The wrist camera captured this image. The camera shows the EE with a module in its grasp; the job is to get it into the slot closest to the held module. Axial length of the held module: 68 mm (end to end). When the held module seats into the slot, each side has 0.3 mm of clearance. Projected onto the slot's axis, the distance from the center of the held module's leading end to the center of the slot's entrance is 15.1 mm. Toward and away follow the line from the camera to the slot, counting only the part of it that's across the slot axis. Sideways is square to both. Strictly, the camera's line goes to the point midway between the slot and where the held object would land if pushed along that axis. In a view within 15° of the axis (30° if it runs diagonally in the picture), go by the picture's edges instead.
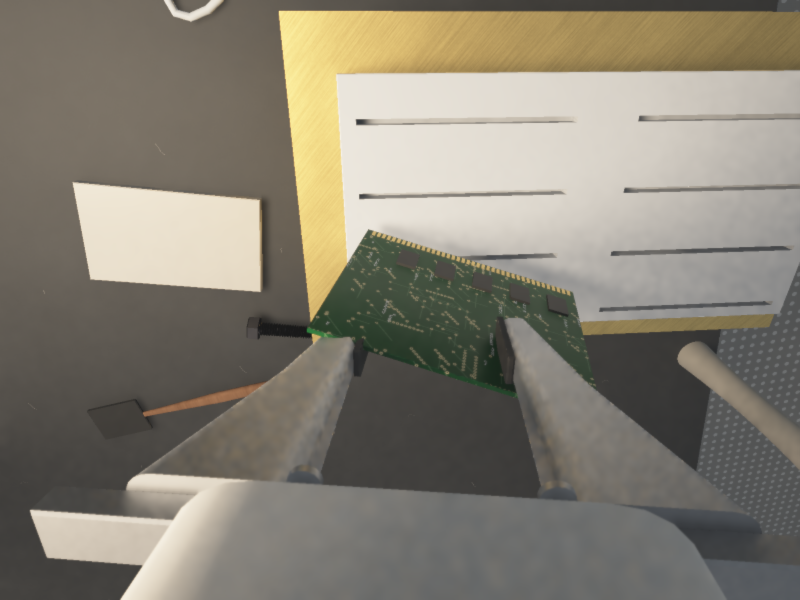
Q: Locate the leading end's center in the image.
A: [469, 261]

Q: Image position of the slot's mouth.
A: [460, 258]

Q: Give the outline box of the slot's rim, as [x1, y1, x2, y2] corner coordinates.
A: [365, 253, 554, 263]

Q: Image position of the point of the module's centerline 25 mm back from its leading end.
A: [464, 294]

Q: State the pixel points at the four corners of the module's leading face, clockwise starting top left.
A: [373, 230], [568, 290], [566, 293], [372, 233]

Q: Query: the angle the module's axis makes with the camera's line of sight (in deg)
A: 27

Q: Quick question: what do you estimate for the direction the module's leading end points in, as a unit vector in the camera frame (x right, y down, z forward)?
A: [0.19, -0.52, 0.83]

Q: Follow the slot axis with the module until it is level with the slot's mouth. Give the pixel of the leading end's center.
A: [461, 248]

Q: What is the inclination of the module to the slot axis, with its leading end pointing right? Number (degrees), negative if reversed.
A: 16

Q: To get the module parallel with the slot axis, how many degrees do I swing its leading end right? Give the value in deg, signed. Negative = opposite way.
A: -16

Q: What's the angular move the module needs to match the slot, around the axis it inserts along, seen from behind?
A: 14 degrees counterclockwise

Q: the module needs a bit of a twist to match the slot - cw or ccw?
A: ccw

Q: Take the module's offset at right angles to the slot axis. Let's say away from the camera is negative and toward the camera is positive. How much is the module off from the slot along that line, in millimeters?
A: +3.8 mm

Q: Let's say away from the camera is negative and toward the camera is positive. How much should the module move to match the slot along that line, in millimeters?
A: -3.8 mm

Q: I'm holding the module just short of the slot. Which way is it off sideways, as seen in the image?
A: Right.

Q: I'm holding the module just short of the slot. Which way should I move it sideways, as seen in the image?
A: Left.

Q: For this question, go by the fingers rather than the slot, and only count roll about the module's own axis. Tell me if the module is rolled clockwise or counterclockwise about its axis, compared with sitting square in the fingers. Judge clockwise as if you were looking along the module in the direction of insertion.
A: Clockwise
